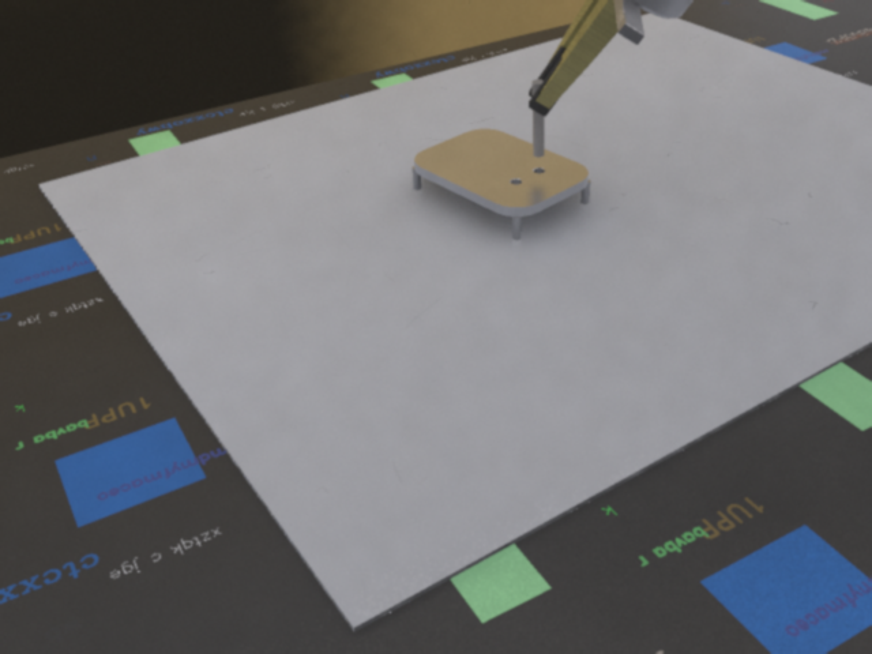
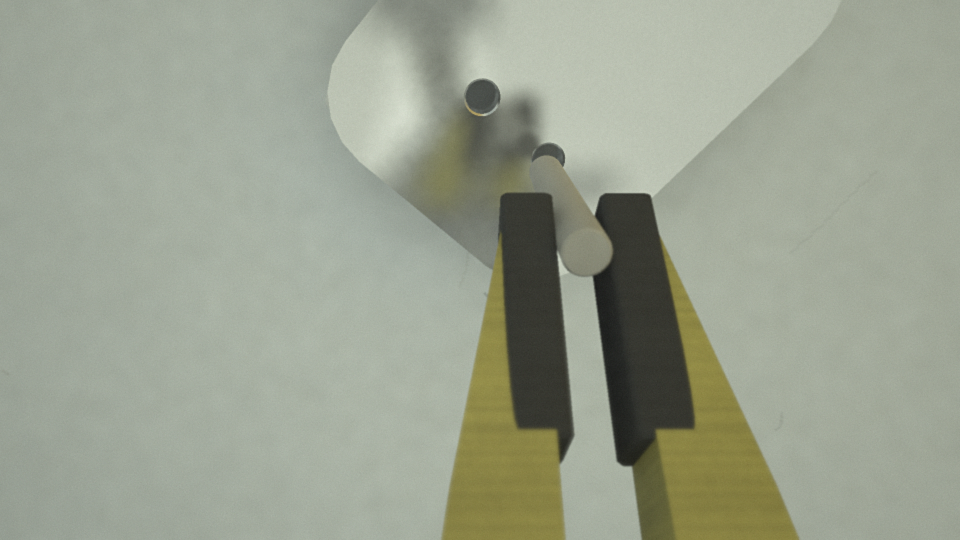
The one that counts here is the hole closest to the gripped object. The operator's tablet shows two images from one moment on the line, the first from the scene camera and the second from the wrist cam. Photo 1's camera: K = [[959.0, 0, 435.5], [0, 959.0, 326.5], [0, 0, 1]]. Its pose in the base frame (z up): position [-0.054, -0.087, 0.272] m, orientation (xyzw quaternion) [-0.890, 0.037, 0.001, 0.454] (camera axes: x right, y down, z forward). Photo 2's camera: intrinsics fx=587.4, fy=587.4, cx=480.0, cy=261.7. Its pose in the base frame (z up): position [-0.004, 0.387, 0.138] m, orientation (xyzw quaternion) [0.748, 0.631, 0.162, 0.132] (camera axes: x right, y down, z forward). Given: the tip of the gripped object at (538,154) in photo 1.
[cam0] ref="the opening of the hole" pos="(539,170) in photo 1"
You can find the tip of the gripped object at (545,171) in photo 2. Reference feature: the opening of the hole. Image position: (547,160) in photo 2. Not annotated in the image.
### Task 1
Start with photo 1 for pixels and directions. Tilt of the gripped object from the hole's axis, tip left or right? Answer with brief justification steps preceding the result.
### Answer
Tip at (538,154)
30 mm back along its center line: (538,106)
If it were straight, that would be at (540,104)
The difference has a component of 2.2 px left
At about 1.84 px/mm, that's 2.2 / 1.84 = 1.2 mm
Its tail end leans asin(1.2 / 30) = 2° that way, so its tip points right
Answer: right

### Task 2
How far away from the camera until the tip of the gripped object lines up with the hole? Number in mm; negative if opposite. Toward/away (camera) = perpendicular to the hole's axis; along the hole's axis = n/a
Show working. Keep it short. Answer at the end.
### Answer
Photo 1: tip at (538,154), hole at (539,170)
Photo 2: tip at (545,171), hole at (547,160)
Let g be the gap along the axis, d the offset away from photo 1's camera, and s the offset to the right in photo 1
s ≈ -0.5 mm
In photo 1 it looks 8.7 mm out along the axis: 0.89 g + 0.45 d = 8.7
In photo 2 it looks -1.6 mm across the axis (right is positive): 0.78 d - 0.63 s = -1.6
Solving: g = 11.0 mm, d = -2.5 mm
Answer: 2.5

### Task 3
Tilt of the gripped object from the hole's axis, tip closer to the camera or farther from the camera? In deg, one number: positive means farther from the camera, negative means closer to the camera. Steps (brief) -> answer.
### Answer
If it were straight, the gripped object would be seen about 64° from end-on
It's seen about 60° from end-on
Its tail end leans 64 - 60 = 4° closer to the camera, so its tip points farther from the camera
Answer: 4

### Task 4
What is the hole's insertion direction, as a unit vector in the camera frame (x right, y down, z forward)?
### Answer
[0.03, 0.81, 0.59]

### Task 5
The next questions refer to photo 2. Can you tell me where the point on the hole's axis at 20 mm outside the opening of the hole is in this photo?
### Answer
(568,187)

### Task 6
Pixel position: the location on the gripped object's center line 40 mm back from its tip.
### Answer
(580,241)

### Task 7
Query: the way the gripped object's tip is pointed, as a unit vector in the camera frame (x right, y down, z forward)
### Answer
[-0.01, -0.37, 0.93]

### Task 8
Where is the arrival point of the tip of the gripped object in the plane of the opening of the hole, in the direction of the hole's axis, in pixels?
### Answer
(536,157)

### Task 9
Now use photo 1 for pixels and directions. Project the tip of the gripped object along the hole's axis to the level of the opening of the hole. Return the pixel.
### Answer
(538,172)
